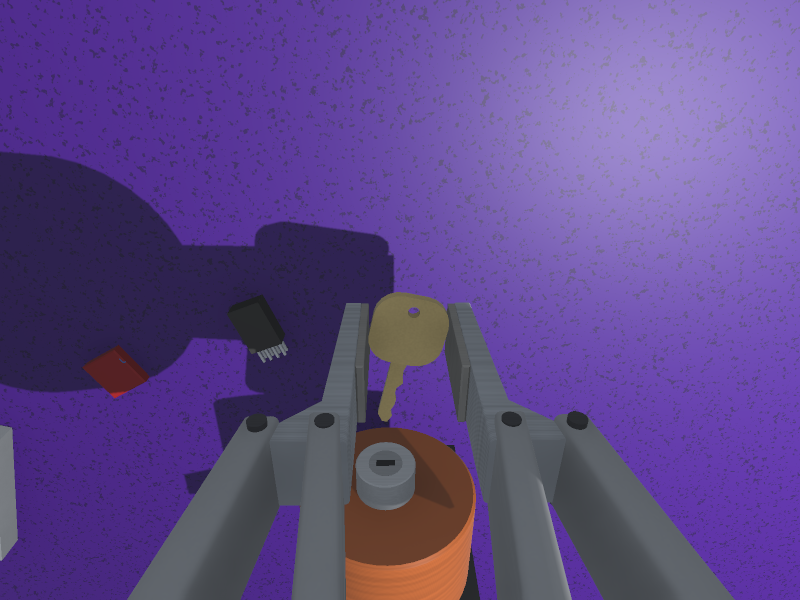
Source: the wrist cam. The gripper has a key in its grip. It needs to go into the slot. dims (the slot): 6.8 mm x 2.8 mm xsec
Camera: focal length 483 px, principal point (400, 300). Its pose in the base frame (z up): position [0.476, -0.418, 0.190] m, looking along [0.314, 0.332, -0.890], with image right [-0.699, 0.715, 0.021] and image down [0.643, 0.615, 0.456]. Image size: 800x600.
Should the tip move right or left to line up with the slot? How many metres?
0.000 m
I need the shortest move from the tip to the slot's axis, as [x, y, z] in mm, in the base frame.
[-0.3, 0.3, 12.5]
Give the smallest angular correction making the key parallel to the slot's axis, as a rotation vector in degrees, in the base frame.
[-1, 1, 12]
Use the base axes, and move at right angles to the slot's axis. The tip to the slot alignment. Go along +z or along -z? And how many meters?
+z, 0.012 m
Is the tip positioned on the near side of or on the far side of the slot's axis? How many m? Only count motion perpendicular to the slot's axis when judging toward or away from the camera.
far side, 0.012 m
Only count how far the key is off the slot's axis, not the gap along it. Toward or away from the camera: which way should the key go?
Toward the camera
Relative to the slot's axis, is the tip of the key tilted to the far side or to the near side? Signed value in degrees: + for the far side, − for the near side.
-1
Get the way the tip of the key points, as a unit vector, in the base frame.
[0.85, 0.52, 0.02]
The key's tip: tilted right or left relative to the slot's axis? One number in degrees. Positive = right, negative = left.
-12
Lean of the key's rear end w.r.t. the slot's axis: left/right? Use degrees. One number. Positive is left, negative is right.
-12
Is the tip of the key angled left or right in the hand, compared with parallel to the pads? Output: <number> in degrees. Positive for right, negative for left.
-12
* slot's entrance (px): (385, 462)
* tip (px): (384, 419)
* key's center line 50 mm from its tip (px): (415, 302)
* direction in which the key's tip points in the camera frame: [-0.22, 0.88, 0.43]
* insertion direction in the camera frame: [-0.01, 0.89, 0.46]
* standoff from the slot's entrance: 0.009 m
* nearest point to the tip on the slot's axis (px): (385, 443)
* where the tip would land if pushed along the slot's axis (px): (384, 438)
